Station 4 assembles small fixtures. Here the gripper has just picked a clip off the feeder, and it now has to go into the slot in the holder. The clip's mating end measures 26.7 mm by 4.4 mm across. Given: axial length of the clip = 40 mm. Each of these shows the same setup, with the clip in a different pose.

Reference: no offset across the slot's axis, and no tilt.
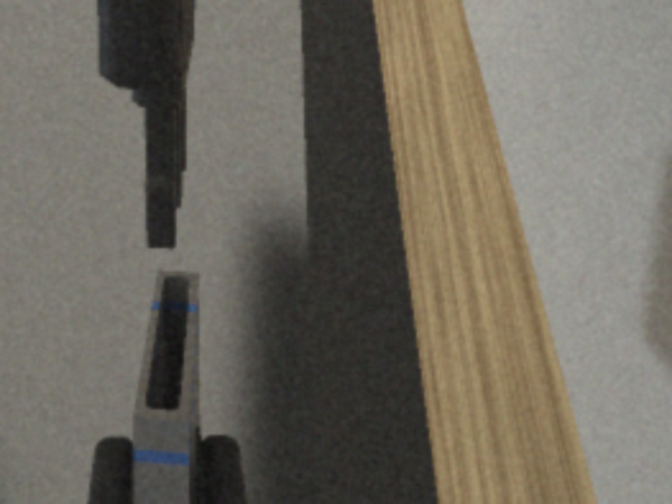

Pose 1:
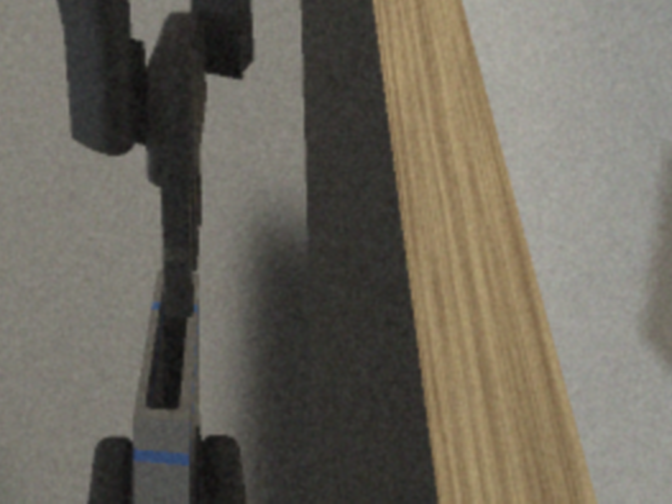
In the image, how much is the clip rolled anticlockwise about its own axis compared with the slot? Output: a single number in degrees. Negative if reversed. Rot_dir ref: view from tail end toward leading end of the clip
-1

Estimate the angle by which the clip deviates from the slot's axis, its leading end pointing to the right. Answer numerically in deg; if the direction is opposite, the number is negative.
+1

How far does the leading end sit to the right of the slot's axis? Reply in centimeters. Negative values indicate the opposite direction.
+0.3

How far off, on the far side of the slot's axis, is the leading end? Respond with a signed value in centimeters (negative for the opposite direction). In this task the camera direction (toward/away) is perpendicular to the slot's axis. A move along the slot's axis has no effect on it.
+0.2

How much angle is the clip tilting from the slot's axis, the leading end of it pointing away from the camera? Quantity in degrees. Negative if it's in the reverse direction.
+1

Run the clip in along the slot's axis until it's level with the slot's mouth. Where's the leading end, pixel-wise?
(186, 322)

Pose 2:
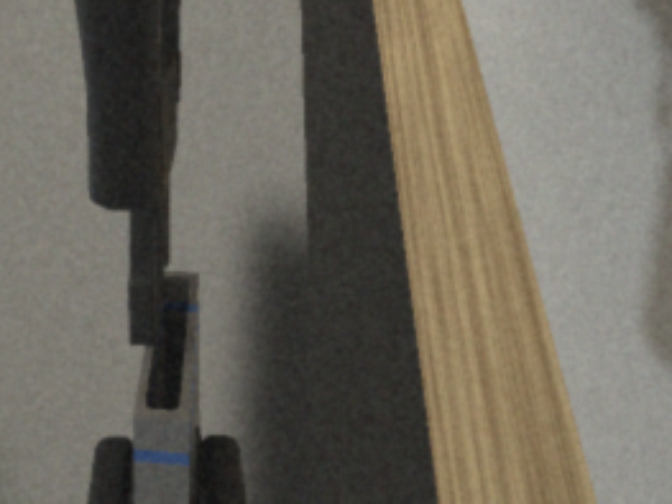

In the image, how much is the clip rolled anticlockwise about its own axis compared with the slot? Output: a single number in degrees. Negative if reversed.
0

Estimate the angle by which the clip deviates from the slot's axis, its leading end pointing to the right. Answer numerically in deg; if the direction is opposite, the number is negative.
-1

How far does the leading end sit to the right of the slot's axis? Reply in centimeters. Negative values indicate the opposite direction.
-0.3

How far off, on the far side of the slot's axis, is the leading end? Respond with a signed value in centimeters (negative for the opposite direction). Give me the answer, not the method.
+0.7

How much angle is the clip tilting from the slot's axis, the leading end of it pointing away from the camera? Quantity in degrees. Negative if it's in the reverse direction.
-6

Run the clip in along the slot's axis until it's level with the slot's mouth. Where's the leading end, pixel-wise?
(151, 305)

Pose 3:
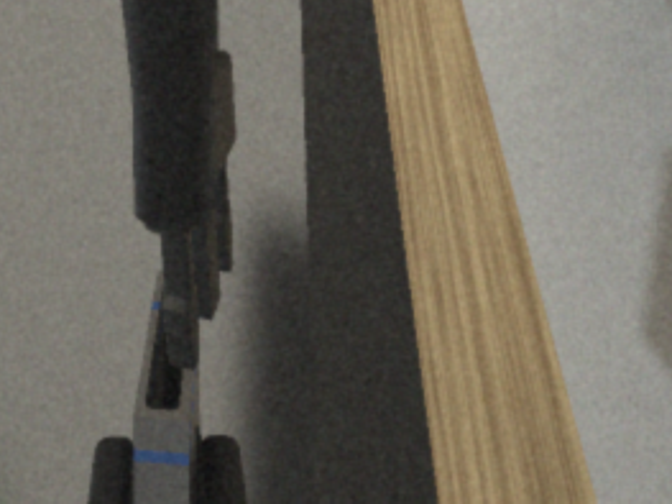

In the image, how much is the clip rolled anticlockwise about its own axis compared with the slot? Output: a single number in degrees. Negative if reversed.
-14

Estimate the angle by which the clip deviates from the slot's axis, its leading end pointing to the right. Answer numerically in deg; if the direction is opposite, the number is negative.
+3

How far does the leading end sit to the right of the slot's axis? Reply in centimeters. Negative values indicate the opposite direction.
+0.6

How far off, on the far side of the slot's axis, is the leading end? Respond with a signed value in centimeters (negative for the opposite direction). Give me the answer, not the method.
0.0

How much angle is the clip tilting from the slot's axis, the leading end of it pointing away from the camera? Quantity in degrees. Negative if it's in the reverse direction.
0

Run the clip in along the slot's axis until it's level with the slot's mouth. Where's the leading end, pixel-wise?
(204, 336)

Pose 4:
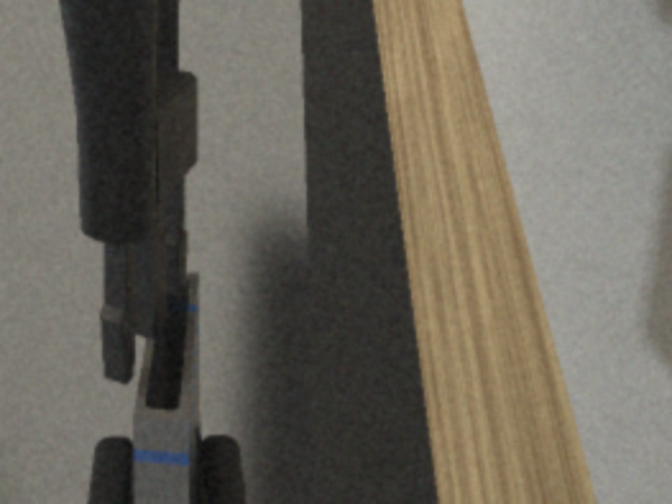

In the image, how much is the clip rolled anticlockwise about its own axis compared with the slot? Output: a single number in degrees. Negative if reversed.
-18

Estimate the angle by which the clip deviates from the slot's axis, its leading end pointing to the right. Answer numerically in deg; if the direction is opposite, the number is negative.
-1

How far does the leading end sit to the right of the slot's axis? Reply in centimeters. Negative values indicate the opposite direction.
-0.4

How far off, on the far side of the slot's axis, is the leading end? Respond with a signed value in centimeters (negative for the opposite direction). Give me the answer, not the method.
0.0

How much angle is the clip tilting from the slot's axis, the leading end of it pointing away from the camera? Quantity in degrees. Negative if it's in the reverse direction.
-4

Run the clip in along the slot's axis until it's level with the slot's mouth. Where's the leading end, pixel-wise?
(148, 334)

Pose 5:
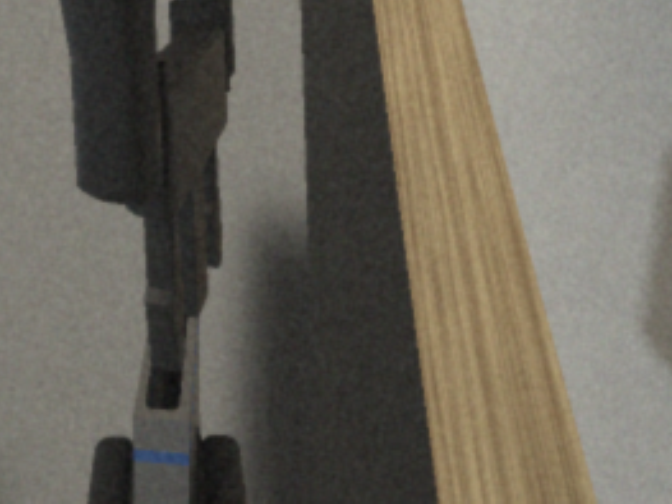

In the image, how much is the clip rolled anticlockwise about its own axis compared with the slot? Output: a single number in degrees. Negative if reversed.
-13

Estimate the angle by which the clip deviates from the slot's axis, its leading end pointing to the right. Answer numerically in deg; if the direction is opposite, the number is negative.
+2

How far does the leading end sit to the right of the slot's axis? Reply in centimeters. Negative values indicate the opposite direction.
+0.3

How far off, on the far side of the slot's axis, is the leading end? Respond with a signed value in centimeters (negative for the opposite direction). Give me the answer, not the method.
-0.9

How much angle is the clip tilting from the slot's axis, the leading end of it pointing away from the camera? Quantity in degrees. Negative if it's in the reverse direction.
-2

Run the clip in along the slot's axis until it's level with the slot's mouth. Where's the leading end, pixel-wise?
(191, 380)

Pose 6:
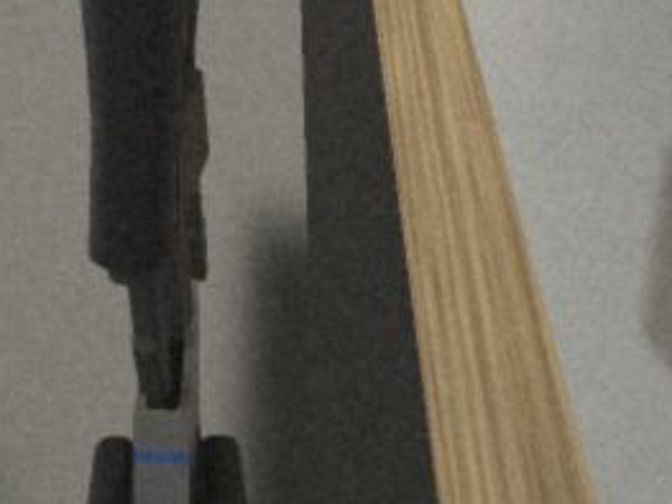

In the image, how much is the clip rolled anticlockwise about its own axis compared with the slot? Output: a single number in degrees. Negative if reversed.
-14

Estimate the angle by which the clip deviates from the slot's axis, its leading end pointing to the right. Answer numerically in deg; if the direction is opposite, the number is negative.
+4

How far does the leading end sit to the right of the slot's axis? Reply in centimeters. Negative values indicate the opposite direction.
+0.1

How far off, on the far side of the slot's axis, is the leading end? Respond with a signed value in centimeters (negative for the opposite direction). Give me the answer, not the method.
-0.2

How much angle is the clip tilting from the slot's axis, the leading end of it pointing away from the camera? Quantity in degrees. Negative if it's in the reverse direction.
+8

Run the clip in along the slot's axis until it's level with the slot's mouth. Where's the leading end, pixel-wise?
(177, 342)

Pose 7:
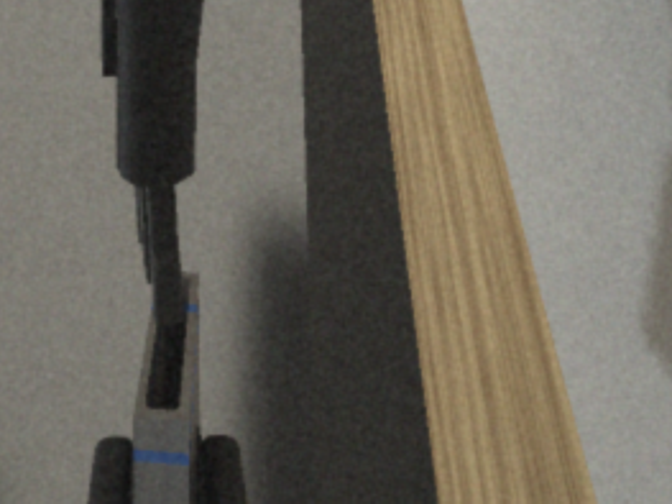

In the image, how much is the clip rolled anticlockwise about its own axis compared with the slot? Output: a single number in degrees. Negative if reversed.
+16

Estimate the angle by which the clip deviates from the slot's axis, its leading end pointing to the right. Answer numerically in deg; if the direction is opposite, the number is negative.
+3

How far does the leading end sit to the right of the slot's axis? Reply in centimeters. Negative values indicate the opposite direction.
-0.2

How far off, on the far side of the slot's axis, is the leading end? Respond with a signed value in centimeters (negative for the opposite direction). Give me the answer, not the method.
+0.2

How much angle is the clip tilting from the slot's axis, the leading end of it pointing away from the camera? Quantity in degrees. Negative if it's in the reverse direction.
-3

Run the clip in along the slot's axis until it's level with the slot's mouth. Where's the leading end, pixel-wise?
(158, 326)
